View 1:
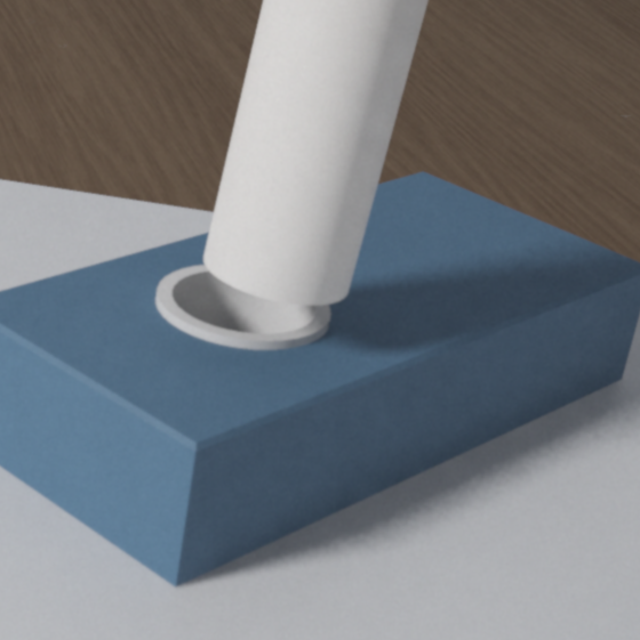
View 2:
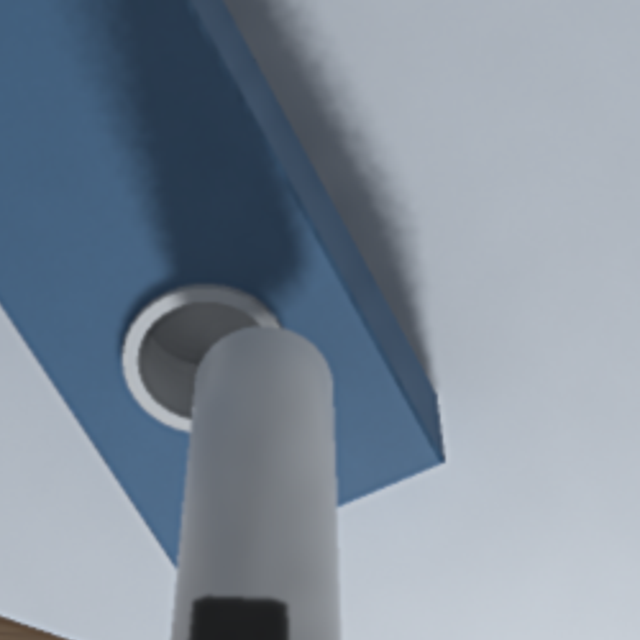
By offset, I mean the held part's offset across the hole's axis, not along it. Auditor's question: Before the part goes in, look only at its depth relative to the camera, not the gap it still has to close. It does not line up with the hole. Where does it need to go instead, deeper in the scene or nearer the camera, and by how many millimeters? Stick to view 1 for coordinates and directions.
Deeper in the scene, 6 mm
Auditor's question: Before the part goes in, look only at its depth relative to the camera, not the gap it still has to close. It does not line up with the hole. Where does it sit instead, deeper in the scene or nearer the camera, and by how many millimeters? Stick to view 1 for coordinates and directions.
Nearer the camera, 6 mm
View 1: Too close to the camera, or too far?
Too close.
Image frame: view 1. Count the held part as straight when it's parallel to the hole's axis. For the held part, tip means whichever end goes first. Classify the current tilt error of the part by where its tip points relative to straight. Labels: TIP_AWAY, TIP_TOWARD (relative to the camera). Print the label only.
TIP_TOWARD
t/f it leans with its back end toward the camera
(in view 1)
false
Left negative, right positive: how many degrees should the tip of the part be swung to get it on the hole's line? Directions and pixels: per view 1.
4.6°
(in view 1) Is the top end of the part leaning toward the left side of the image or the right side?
Right side
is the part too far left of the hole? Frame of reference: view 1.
no
